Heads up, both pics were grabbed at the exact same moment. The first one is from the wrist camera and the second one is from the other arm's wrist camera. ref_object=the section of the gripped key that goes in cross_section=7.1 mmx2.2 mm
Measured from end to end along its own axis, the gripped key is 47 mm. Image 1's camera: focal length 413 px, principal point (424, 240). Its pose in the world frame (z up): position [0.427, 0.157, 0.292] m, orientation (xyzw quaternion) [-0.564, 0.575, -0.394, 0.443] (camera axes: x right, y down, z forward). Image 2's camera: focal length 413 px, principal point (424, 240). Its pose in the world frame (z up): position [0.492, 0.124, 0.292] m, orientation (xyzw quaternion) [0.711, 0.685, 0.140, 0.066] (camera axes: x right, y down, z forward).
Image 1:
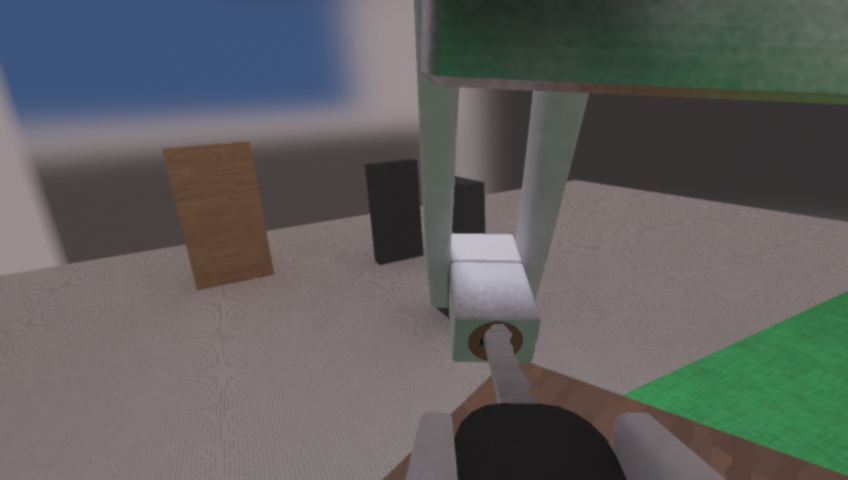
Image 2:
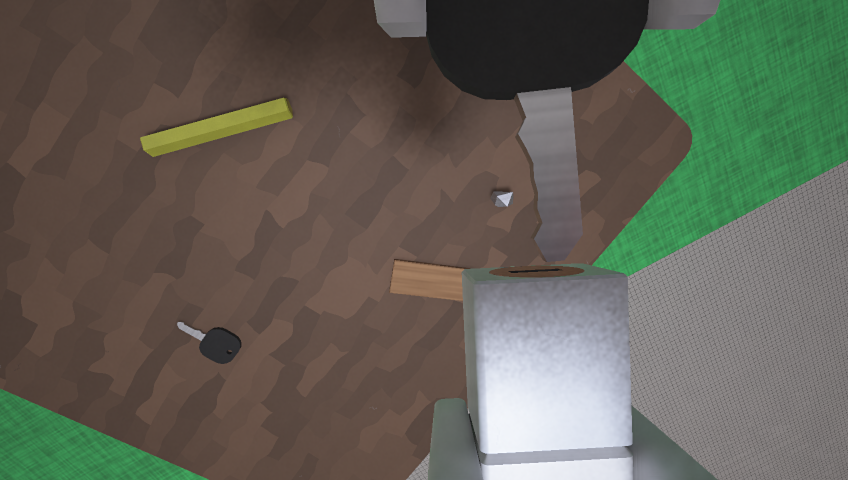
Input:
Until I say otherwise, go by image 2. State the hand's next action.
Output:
Swing the gripped key's back end 3° right, pivoting on its tip. Twist it 4° counterclockwise, as seen from its back end. Shift the gripped key 2.4 mm left and 6.3 mm farther from the camera. Then slide it straight in.
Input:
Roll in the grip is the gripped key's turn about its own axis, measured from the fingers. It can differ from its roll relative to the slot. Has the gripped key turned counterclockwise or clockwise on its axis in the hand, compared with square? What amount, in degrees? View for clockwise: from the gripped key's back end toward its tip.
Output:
Clockwise, 5°
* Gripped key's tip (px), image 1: (497, 327)
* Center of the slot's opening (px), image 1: (495, 342)
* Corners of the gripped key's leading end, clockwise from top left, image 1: (493, 323), (503, 324), (501, 331), (492, 331)
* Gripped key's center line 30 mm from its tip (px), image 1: (533, 458)
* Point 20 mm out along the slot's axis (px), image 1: (509, 417)
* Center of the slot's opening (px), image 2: (535, 271)
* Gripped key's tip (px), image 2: (553, 260)
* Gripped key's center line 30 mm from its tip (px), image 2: (532, 18)
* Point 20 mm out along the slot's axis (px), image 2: (530, 129)
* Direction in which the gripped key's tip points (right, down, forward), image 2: [0.10, 0.99, 0.05]
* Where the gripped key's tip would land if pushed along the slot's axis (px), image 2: (554, 276)
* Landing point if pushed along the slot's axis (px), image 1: (496, 321)
